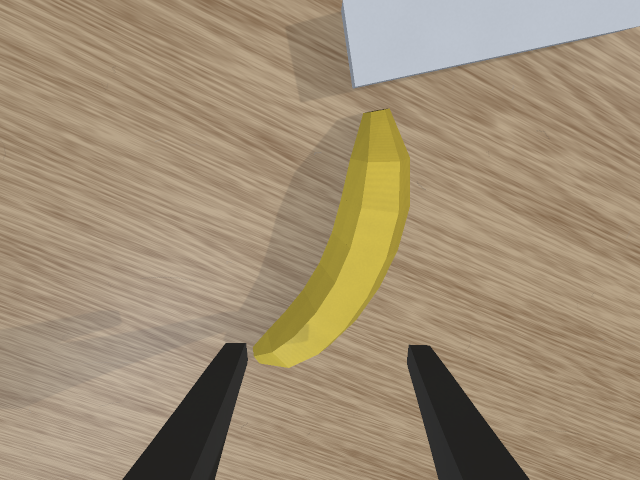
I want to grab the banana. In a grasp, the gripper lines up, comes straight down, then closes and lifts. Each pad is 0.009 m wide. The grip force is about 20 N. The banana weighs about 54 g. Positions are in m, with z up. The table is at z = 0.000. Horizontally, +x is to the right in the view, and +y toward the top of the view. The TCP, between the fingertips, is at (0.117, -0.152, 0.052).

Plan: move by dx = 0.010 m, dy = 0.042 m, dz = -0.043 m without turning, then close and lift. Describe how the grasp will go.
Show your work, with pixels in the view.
Open fingertips: (286, 200) and (418, 200)
Their height above the table: 0.009 m
Way in: clear.
The fingers overlap it by 0.015 m from their tips.
Width at the pads: 0.029 m
Once gripped, the pads press on it about 5° from head-on.
Weight: about 54 g
Center of mass: (340, 270), 0.034 m horizontally from the middle of where it's gripped
The pads can hold that.
Answer: It's held firmly, and lifts cleanly.
